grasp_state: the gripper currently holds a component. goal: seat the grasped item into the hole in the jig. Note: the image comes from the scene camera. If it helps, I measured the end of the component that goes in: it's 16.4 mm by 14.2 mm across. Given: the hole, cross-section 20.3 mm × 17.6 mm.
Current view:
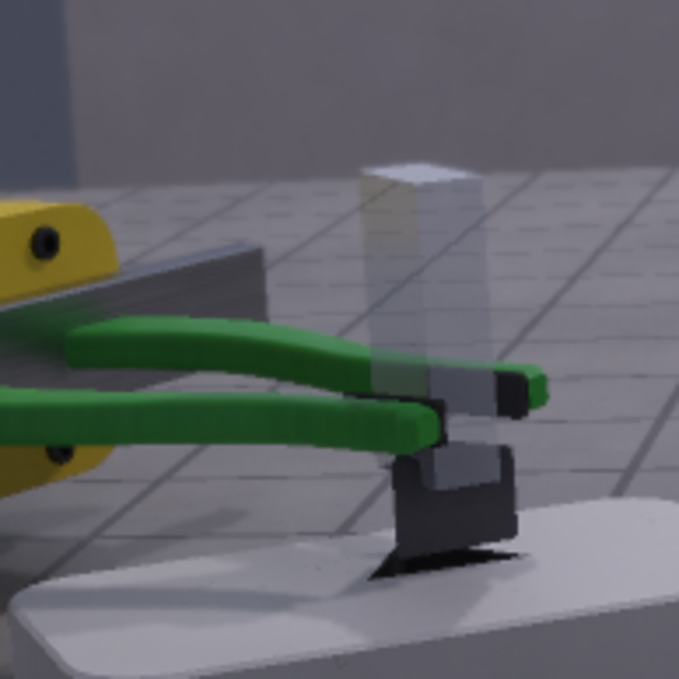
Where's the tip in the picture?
[442, 542]
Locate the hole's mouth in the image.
[434, 557]
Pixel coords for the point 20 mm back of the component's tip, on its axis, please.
[432, 383]
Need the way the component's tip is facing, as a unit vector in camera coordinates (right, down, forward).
[0.06, 0.99, 0.10]
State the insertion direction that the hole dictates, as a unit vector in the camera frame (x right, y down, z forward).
[0.06, 0.99, 0.10]
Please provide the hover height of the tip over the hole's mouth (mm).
2.8
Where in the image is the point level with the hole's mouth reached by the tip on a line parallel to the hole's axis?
[443, 564]
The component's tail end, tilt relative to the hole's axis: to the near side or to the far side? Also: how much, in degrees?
0.0°
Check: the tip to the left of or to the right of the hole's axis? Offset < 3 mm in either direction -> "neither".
neither
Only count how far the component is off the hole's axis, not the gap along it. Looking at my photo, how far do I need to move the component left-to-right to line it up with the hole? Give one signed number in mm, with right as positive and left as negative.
-1.2 mm
